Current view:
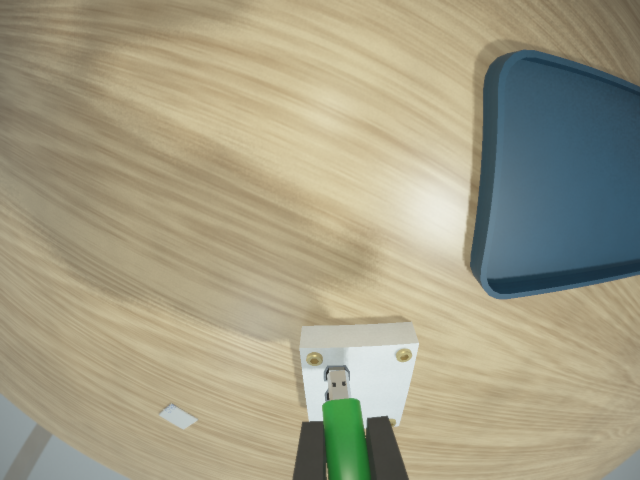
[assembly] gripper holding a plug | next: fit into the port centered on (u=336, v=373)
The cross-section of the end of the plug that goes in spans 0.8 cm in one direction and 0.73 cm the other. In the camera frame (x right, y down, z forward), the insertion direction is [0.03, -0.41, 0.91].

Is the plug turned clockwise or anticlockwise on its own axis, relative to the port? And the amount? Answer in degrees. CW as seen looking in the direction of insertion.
anticlockwise, 2°
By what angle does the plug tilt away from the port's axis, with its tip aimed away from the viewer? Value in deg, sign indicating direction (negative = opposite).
-16
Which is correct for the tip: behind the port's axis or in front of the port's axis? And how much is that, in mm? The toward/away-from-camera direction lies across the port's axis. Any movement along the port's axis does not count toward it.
in front, 7.0 mm
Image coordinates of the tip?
[337, 374]
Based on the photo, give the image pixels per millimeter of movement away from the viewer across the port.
1.5
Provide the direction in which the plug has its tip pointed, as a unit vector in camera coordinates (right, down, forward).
[-0.07, -0.65, 0.76]
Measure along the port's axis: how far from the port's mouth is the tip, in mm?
6.3 mm
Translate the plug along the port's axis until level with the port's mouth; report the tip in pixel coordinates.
[337, 362]
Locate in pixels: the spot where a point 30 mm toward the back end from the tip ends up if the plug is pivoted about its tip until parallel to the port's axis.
[338, 442]
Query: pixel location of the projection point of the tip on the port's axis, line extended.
[336, 385]
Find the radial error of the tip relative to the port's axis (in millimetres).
7.0 mm
